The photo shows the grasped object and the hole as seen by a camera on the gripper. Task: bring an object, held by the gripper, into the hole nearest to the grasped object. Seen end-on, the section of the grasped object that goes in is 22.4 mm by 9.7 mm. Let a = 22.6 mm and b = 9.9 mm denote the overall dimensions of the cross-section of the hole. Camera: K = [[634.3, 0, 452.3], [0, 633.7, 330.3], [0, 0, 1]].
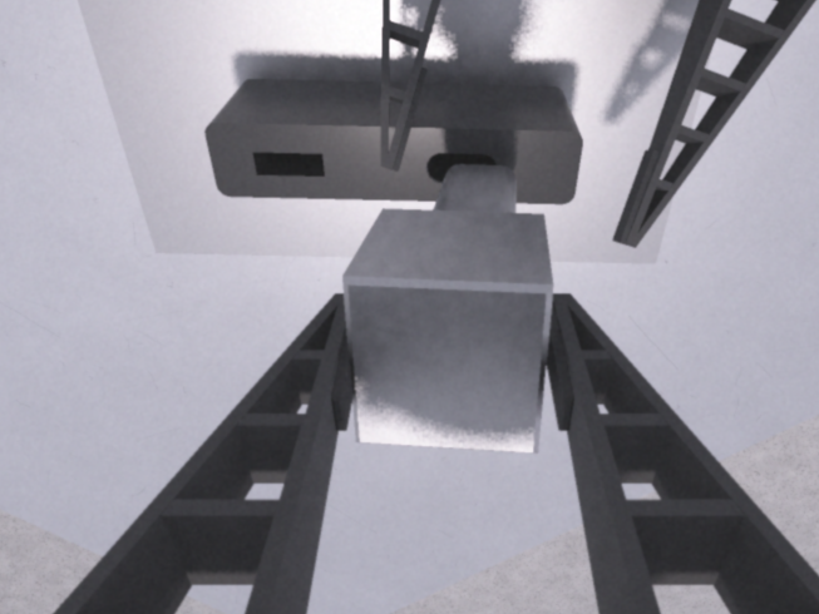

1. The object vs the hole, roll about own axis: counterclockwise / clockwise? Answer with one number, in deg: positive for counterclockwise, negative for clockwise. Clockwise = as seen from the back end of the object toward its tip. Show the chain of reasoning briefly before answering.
Across its tip, its midline runs from [445, 179] to [515, 181]
Matched to the hole, that would run from [445, 178] to [515, 182]
So it's rolled about 1° counterclockwise
So: 1
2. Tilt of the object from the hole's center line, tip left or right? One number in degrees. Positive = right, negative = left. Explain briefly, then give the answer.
Tip at [480, 180]
50 mm back along its center line: [470, 234]
If it were straight, that would be at [486, 265]
The difference has a component of 14.7 px left
At about 3.98 px/mm, that's 14.7 / 3.98 = 3.7 mm
Its back end leans asin(3.7 / 50) = 4° that way, so its tip points right
So: 4
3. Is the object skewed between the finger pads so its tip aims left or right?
Right
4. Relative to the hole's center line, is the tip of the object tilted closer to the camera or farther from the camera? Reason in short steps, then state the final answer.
If it were straight, the object would be seen about 25° from end-on
It's seen about 15° from end-on
Its back end leans 25 - 15 = 10° closer to the camera, so its tip points farther from the camera
So: Farther
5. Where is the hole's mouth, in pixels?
[461, 168]
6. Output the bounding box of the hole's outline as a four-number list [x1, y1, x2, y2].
[427, 153, 496, 183]
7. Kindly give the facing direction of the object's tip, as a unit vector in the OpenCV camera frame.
[0.09, -0.47, 0.88]
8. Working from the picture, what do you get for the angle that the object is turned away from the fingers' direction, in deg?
10 degrees
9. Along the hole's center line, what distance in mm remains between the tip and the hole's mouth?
8.3 mm
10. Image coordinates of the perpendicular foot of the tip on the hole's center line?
[462, 179]
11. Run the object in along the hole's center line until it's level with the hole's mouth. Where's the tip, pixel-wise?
[479, 169]
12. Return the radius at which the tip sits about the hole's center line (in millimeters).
5.8 mm
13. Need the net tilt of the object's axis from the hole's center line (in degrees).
11 degrees
